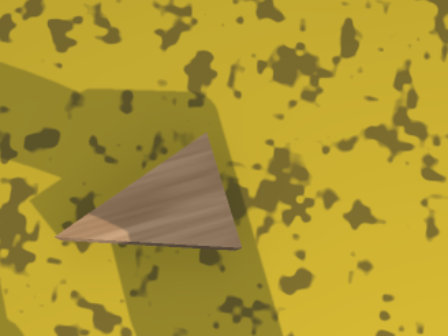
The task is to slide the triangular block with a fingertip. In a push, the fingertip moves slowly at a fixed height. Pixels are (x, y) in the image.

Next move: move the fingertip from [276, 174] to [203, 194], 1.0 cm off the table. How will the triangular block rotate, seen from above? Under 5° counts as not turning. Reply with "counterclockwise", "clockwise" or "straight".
straight
